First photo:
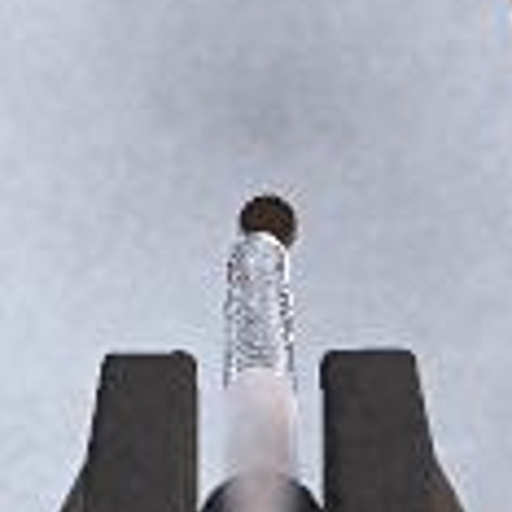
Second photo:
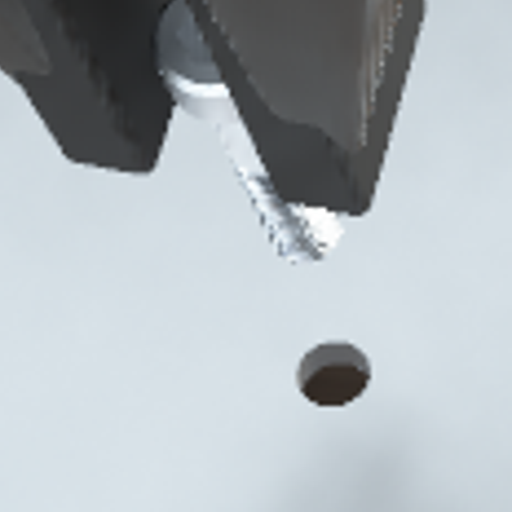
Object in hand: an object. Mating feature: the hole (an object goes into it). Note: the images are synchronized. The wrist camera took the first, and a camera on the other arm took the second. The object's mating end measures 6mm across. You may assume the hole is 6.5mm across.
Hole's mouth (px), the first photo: (267, 226)
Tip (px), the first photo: (257, 261)
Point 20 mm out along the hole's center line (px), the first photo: (268, 298)
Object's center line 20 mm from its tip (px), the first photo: (259, 400)
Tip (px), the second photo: (307, 232)
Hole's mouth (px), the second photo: (333, 373)
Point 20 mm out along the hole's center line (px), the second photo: (307, 256)
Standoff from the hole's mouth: 18.9 mm
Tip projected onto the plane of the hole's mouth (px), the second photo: (331, 344)
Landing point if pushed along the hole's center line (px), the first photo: (258, 198)
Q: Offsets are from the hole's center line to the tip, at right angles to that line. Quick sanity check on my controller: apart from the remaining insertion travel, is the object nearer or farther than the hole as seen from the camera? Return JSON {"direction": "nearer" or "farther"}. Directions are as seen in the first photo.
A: {"direction": "nearer"}
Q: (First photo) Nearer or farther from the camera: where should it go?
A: farther
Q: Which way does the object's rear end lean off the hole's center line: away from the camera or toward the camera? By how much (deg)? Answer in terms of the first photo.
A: 11.0° away
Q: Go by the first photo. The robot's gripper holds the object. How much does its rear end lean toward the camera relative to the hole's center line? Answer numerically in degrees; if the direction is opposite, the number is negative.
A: -11.0
